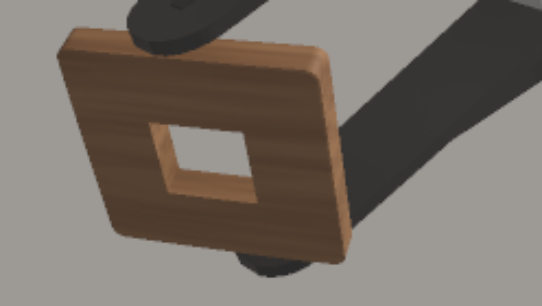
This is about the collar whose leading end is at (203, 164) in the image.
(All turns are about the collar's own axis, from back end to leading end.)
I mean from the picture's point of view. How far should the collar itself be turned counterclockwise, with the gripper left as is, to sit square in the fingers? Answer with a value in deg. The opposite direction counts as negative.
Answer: 11
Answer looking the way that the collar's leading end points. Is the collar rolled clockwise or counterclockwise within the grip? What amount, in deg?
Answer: 11° counterclockwise
